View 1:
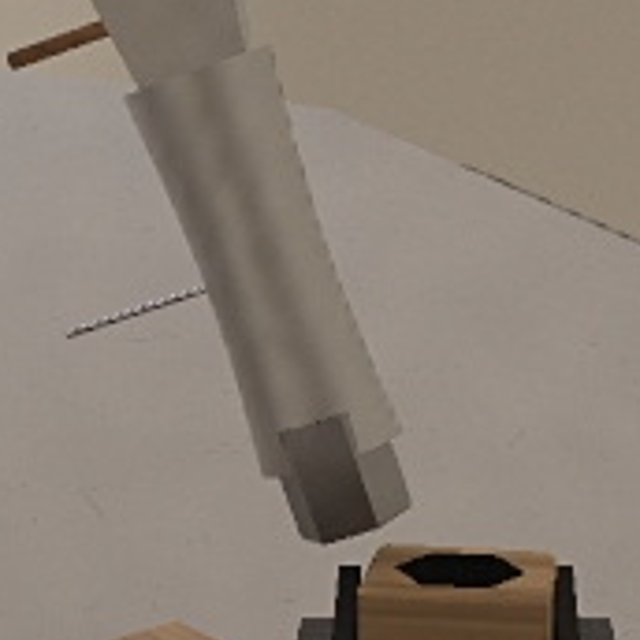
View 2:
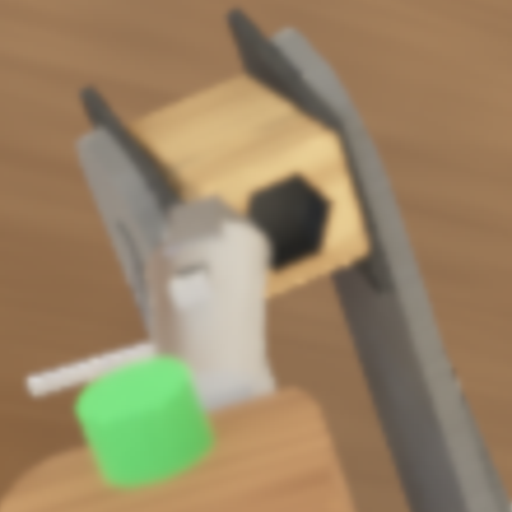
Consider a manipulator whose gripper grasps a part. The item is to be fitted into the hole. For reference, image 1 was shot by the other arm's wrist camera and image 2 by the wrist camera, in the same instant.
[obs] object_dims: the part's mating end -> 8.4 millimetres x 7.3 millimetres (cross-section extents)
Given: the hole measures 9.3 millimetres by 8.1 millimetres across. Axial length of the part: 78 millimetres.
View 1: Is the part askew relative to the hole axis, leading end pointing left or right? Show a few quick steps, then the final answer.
Leading end at [357, 523]
30 mm back along its center line: [208, 102]
If it were straight, that would be at [361, 78]
The difference has a component of 154.5 px left
At about 15.28 px/mm, that's 154.5 / 15.28 = 10.1 mm
Its rear end leans asin(10.1 / 30) = 20° that way, so its leading end points right
So: Right
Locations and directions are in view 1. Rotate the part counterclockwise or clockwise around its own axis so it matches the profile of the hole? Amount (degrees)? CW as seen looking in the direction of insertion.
Clockwise, 1 degree
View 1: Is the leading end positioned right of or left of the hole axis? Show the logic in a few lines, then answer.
Leading end at [357, 523], hole at [460, 569]
Gap along the axis ≈ 2.2 mm
Pushed straight in, it lands at [357, 553]
Its miss has a component of 102.9 px left
Scale that way ≈ 14.22 px/mm
Offset = 102.9 / 14.22 = 7.2 mm
So: Left
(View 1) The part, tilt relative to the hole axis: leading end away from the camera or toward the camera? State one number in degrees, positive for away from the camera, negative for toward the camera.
-2
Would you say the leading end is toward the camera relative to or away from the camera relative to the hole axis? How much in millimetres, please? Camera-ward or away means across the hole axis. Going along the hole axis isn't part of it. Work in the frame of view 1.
Away, 3.5 mm
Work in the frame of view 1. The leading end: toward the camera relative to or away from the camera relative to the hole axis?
Away
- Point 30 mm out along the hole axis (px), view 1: [472, 120]
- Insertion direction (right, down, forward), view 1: [-0.03, 0.94, 0.35]
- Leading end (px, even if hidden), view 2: [206, 237]
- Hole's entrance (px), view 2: [286, 223]
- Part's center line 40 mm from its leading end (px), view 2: [207, 469]
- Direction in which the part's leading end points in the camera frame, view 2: [0.01, -0.55, 0.83]
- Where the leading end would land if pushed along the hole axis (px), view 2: [198, 230]
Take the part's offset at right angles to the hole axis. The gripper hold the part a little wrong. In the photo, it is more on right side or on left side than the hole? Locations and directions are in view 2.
Left side
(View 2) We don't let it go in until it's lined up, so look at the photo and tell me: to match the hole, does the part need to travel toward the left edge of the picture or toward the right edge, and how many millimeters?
Toward the right edge, 8.0 mm
